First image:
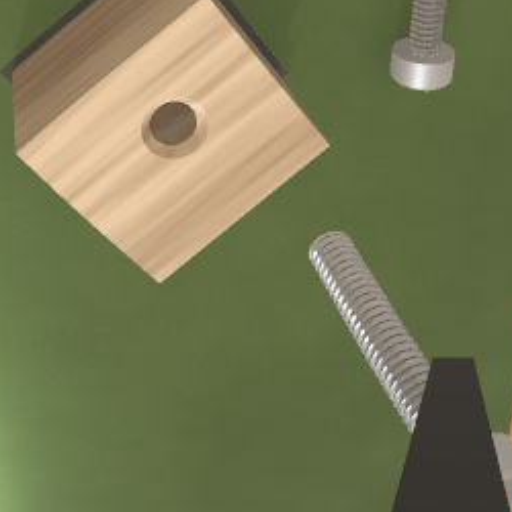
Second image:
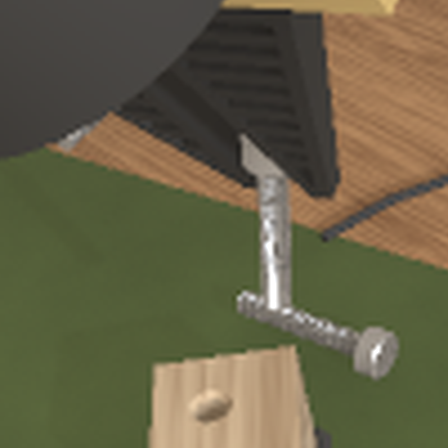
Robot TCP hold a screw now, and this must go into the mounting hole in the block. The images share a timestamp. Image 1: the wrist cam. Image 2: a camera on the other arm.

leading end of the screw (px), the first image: (328, 246)
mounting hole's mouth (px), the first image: (175, 128)
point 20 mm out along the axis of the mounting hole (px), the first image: (208, 206)
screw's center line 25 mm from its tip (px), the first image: (416, 392)
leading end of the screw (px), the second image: (277, 304)
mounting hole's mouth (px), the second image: (210, 406)
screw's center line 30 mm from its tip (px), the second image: (273, 184)
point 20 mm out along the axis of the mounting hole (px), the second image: (189, 333)
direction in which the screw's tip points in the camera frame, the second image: [-0.06, 0.73, 0.68]
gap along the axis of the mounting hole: 18 mm
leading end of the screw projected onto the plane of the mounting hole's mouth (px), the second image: (292, 371)
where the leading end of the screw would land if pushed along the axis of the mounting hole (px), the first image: (284, 176)

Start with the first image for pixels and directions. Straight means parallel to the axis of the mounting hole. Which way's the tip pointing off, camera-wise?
Toward the camera.

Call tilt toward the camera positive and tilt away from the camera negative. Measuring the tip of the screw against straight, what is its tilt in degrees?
+8°

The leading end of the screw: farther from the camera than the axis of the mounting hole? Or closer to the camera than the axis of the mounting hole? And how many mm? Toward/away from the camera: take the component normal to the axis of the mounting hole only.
farther, 15 mm

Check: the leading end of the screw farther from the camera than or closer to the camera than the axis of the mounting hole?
farther

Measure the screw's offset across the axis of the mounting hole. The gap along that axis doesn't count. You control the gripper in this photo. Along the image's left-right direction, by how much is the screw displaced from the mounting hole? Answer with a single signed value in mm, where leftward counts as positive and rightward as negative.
-11 mm

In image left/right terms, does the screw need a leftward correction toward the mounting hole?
Yes
